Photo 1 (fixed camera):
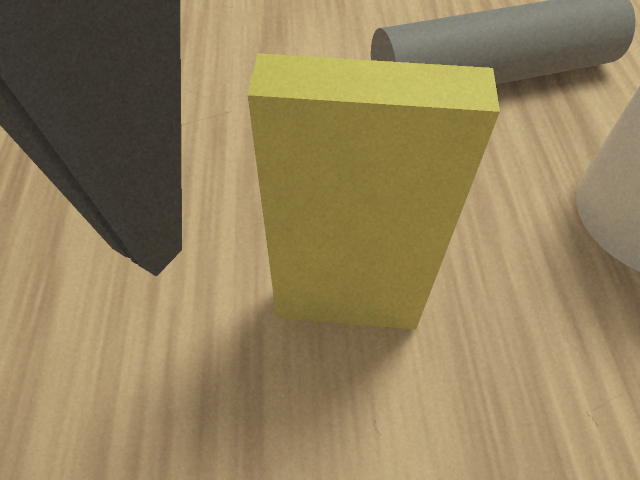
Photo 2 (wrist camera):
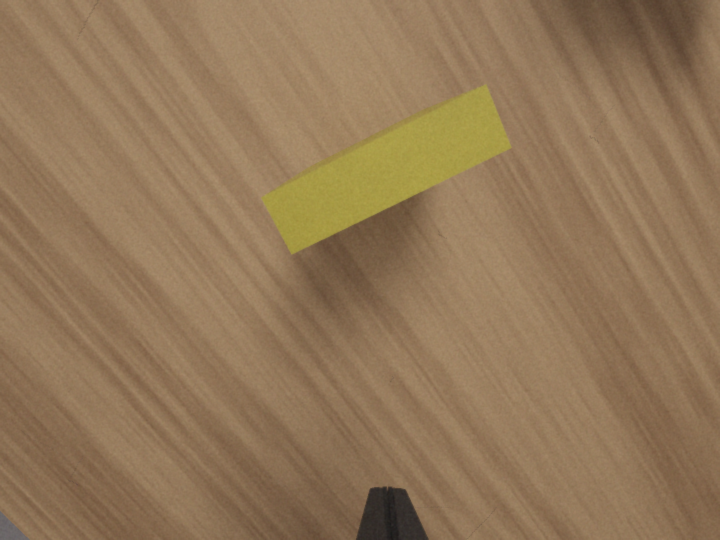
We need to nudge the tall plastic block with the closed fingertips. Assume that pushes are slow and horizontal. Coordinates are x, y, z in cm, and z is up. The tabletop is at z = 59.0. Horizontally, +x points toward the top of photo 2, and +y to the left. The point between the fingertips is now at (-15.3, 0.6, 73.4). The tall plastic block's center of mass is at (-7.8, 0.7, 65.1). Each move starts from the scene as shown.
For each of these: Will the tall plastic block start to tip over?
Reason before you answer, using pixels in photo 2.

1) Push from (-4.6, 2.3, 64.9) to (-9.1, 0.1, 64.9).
Center of mass: (376, 160)
Path: (331, 67) to (391, 195)
The push is 5.9 cm up, and the edge of the base is 0.8 cm past the center of mass.
Tipping takes table friction over about 0.1, and most tables have more.
Answer: Yes

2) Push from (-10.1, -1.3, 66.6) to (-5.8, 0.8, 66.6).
Center of mass: (376, 160)
Path: (433, 229) to (374, 101)
The push is 7.6 cm up, and the edge of the base is 0.9 cm past the center of mass.
Tipping takes table friction over about 0.1, and most tables have more.
Answer: Yes
